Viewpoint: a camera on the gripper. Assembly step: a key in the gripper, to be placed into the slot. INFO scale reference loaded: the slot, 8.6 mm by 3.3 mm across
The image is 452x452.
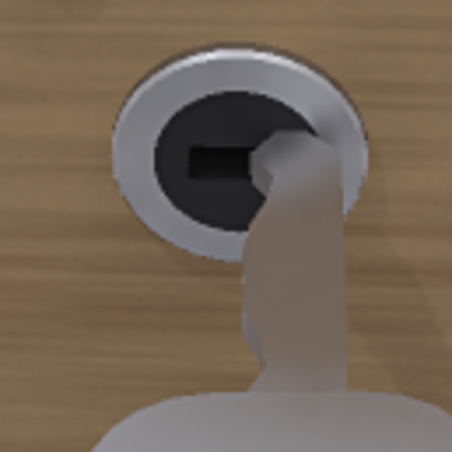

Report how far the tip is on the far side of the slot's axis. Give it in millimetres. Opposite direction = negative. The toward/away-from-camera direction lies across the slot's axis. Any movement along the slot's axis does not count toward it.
-2
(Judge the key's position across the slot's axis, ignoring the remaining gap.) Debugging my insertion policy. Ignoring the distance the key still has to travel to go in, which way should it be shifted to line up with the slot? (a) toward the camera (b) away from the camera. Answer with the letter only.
b
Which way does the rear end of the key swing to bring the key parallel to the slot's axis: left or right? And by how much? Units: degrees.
left, 1 degree
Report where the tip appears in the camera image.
[291, 145]
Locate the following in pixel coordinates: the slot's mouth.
[238, 163]
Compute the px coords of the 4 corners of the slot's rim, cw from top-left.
[186, 145], [291, 147], [291, 181], [187, 179]
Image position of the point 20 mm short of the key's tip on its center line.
[289, 305]
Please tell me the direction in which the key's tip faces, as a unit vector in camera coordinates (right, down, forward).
[0.00, -0.65, 0.76]
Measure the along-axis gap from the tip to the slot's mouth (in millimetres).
0 mm
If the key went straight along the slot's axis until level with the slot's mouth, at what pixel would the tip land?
[291, 144]
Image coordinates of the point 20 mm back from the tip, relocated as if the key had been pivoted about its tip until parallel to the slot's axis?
[285, 301]
